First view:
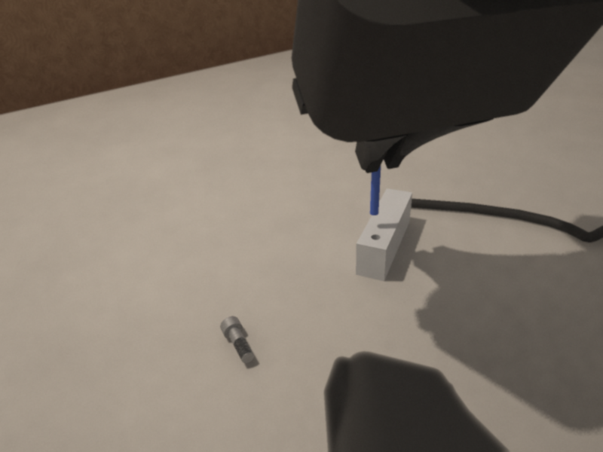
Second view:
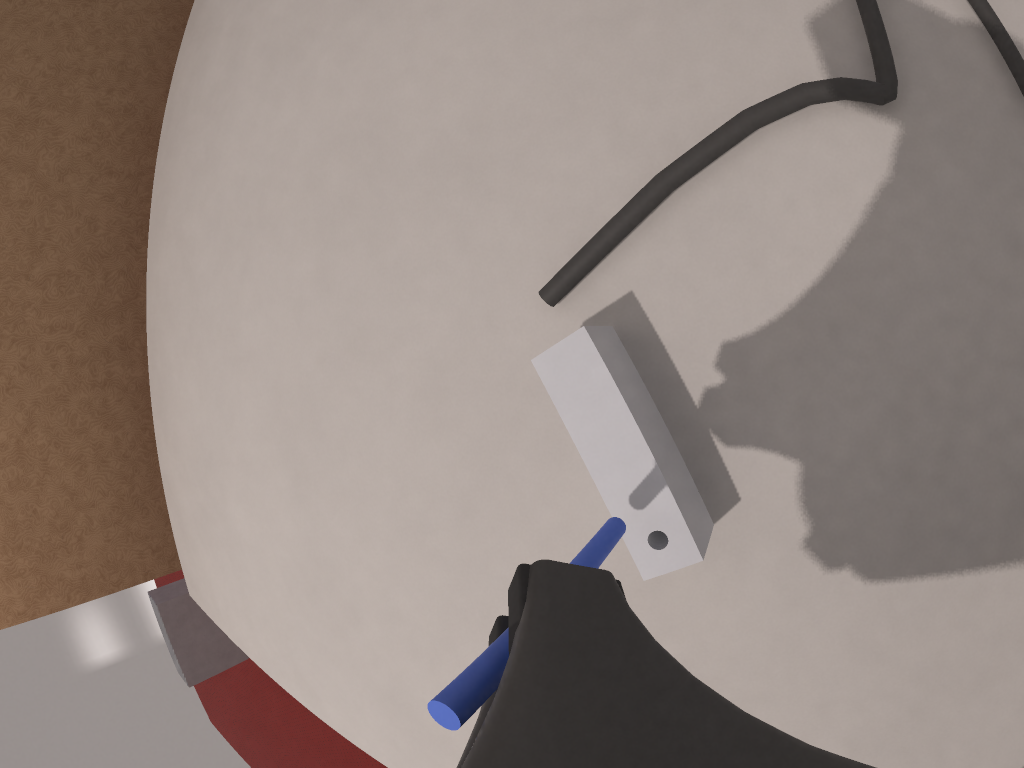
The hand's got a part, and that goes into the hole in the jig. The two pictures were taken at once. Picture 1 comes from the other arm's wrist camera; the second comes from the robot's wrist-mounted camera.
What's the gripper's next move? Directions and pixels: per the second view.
Shift the part 0.008 m to the right and 0.006 m toward the bottom of the picture. Then guide it straight in.
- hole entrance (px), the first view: [375, 237]
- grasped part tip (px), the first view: [374, 213]
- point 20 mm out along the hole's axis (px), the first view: [377, 204]
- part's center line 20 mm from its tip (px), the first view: [375, 179]
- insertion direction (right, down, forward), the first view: [0.05, 0.82, 0.57]
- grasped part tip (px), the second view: [615, 526]
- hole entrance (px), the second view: [657, 540]
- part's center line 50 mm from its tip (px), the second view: [486, 673]
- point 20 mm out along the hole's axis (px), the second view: [633, 583]
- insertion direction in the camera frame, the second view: [0.52, -0.12, 0.85]
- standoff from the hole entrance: 0.009 m
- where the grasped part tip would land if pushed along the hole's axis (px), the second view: [627, 512]
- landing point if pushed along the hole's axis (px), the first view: [373, 226]
